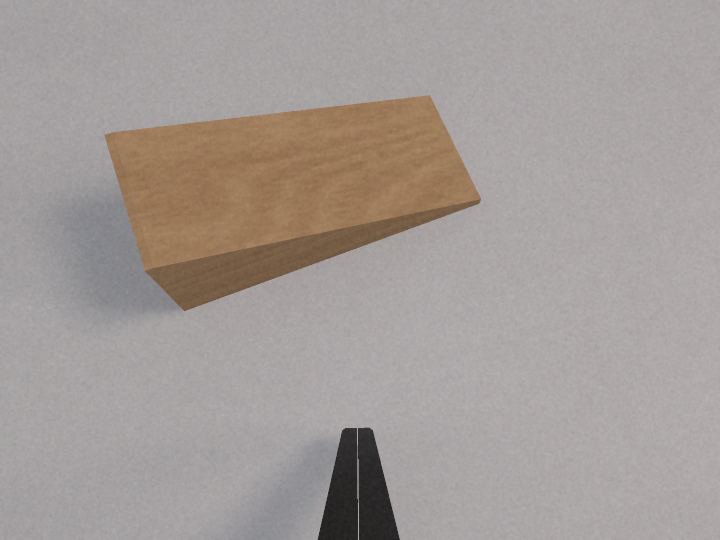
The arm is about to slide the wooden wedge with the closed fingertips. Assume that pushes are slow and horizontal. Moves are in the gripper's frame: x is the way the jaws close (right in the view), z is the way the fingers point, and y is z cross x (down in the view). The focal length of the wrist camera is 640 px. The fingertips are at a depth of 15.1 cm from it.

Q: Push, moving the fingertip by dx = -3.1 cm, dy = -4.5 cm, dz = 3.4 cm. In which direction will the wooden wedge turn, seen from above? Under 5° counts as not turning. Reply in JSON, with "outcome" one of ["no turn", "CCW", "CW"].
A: {"outcome": "CW"}
